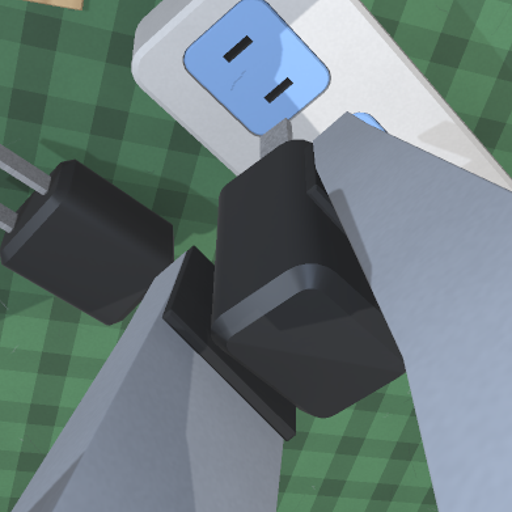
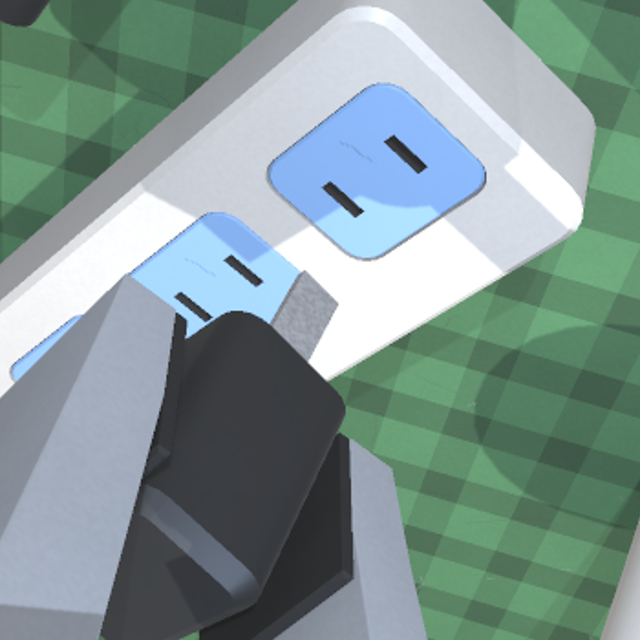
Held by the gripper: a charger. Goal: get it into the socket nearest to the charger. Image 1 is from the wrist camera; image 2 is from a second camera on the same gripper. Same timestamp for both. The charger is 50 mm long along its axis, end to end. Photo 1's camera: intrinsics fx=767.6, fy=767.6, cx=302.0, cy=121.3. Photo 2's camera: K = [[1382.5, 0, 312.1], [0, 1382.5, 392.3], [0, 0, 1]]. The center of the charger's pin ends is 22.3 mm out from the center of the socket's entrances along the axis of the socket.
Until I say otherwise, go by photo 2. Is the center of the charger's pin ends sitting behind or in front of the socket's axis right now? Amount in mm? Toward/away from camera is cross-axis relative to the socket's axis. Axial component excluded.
Behind, 7.2 mm
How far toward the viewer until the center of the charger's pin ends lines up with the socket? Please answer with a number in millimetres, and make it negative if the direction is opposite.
7.2
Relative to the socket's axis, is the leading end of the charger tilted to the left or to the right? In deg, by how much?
Right, 6.8 degrees
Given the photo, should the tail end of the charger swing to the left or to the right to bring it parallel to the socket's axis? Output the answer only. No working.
Right
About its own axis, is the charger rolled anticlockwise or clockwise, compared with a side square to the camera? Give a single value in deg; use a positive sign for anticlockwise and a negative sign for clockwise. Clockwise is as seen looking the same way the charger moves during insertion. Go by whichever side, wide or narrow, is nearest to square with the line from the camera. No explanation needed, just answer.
-20.3
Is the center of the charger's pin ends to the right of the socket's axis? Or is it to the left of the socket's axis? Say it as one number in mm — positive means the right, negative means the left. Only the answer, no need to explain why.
-5.3
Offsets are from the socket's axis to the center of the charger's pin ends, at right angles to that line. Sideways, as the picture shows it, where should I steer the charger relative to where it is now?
Further right
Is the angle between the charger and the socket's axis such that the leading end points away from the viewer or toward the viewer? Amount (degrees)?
Away, 3.5 degrees
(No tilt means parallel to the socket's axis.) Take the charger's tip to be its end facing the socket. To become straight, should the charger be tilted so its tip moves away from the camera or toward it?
It should be tilted so its tip moves toward the camera.
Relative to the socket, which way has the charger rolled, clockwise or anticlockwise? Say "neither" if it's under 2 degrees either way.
neither
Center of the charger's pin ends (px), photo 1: (297,150)
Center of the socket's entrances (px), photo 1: (258,70)
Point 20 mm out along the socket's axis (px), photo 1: (269,110)
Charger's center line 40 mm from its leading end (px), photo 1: (312,304)
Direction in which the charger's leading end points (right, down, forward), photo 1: [-0.06, -0.51, 0.86]
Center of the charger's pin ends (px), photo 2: (287,308)
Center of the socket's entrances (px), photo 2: (373,177)
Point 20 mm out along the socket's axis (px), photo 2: (343,272)
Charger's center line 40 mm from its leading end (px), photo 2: (166,521)
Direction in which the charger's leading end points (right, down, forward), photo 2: [0.32, -0.63, 0.70]
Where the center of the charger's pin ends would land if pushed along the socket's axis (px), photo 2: (325,202)
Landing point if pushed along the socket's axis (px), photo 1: (281,101)
